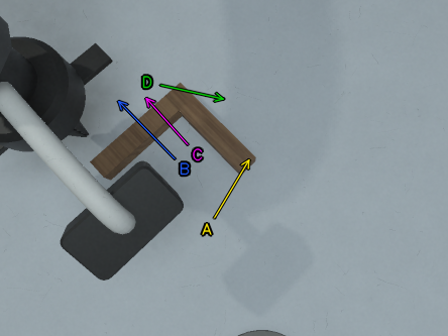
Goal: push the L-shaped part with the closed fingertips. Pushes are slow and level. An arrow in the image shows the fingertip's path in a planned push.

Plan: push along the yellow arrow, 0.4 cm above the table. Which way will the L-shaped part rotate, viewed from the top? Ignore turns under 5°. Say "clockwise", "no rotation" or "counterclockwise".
counterclockwise

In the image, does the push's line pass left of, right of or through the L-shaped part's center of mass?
Right of it

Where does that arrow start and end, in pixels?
From (214, 217) to (249, 160)
